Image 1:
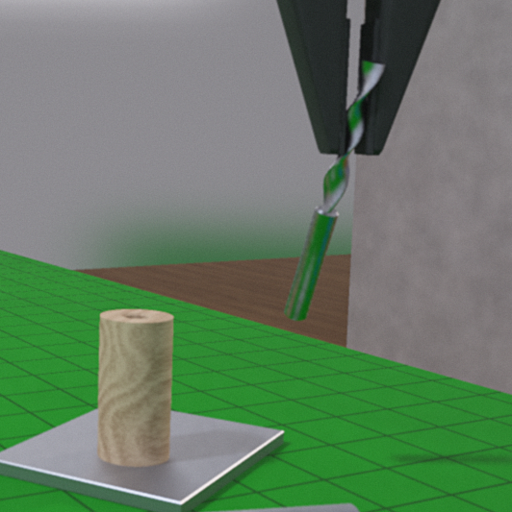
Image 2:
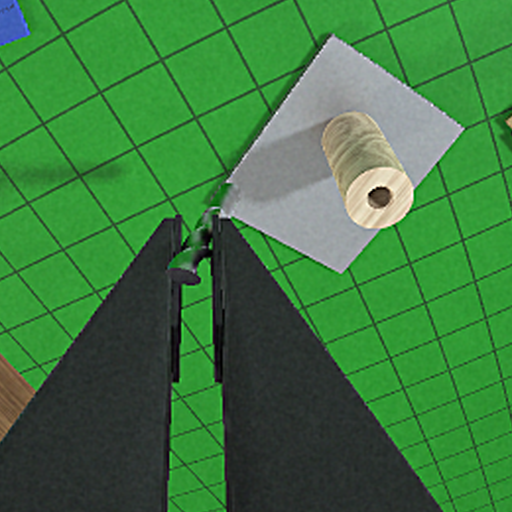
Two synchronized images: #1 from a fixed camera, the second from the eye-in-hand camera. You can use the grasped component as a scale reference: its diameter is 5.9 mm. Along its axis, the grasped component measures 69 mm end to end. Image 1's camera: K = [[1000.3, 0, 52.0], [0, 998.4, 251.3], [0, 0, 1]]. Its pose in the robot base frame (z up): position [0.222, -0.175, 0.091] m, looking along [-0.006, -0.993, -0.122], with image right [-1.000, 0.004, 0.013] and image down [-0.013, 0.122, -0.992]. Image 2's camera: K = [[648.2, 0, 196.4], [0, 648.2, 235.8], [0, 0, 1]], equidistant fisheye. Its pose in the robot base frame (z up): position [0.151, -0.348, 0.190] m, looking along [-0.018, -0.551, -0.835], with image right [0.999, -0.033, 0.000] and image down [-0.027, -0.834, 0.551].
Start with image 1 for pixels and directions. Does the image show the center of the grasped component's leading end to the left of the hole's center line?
no

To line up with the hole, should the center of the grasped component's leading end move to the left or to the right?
left

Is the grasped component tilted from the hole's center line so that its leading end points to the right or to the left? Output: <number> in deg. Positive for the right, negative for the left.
-11.4

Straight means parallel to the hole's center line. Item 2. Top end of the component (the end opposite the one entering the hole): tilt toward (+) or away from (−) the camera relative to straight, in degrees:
17.0°

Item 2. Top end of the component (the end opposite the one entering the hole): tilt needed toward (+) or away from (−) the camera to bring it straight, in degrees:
-17.0°
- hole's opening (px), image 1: (136, 315)
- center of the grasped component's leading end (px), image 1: (294, 316)
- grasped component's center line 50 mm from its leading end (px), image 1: (349, 136)
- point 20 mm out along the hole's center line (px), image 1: (138, 240)
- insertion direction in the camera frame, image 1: [-0.01, 0.99, 0.12]
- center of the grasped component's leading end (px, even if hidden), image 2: (229, 193)
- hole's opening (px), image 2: (380, 198)
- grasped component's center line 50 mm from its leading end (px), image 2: (200, 245)
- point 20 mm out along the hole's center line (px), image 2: (398, 239)
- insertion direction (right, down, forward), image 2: [0.00, -0.55, 0.83]
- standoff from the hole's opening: 0.0010 m
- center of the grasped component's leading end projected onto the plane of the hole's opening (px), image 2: (229, 191)
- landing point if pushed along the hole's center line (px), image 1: (294, 320)

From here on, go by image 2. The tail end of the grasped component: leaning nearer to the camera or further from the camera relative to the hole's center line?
nearer

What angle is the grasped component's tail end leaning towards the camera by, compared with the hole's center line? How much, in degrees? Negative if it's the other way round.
20.2
